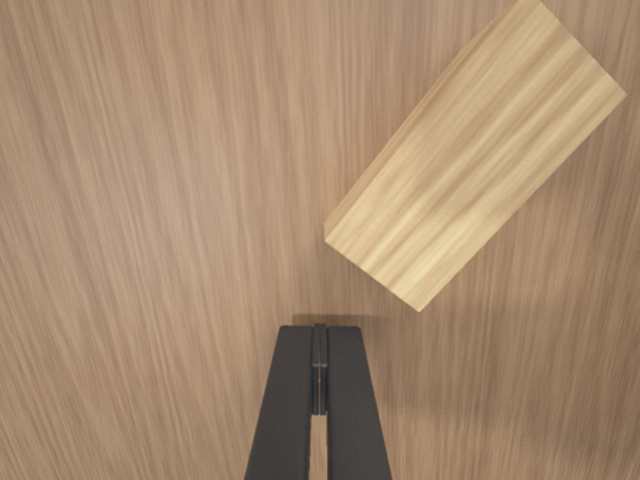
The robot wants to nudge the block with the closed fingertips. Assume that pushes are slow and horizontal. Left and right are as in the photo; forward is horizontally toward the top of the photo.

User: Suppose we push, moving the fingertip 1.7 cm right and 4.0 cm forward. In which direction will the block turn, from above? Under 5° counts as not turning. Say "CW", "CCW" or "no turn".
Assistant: no turn
